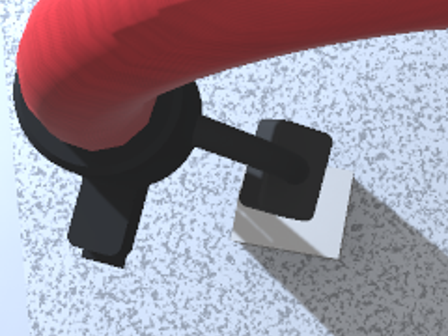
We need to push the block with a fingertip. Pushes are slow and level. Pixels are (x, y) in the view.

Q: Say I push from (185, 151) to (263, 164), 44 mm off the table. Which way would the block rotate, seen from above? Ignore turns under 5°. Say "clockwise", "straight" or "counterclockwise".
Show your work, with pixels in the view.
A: In the view, it goes mostly right.
The center of mass is at (294, 208).
The push's line passes above the center of mass.
Pushing right, above the center of mass, turns it clockwise.
Answer: clockwise
